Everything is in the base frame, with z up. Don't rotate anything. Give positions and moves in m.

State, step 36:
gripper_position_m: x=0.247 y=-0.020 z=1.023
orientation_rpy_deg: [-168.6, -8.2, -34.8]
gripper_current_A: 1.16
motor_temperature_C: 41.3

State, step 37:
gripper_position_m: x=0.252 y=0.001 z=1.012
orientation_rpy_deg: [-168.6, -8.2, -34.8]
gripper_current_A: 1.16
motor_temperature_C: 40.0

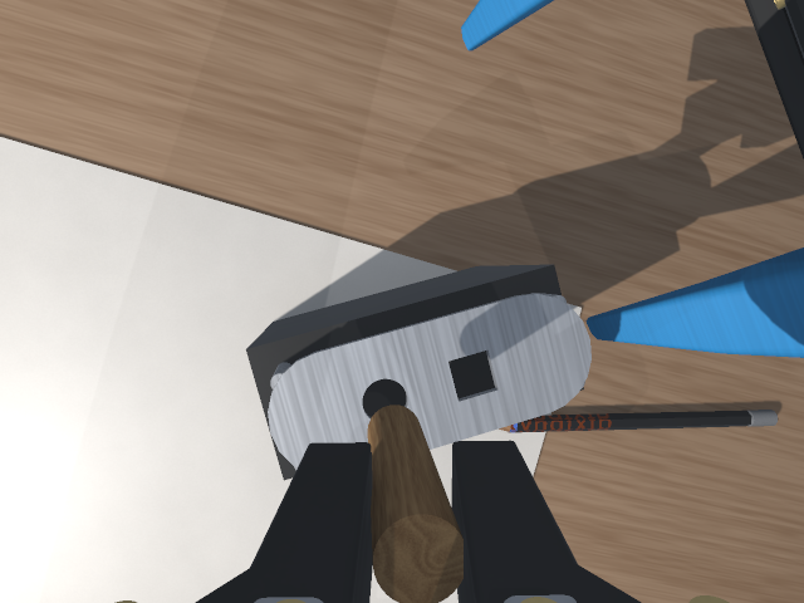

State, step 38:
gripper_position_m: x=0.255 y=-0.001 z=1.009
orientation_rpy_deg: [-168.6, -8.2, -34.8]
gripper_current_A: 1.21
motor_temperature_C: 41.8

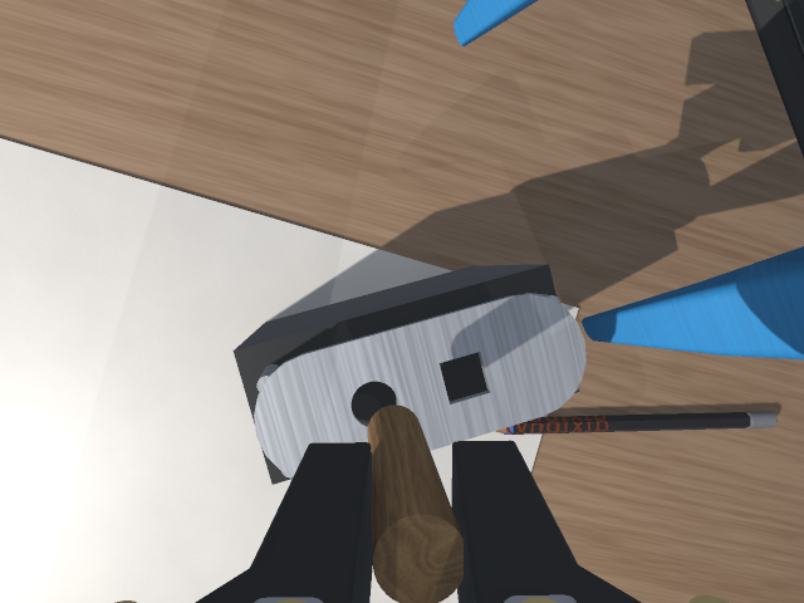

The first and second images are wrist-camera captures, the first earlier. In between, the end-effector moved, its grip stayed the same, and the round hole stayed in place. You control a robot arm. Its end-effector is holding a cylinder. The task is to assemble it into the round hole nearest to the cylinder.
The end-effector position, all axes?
x=0.255 y=-0.001 z=1.009
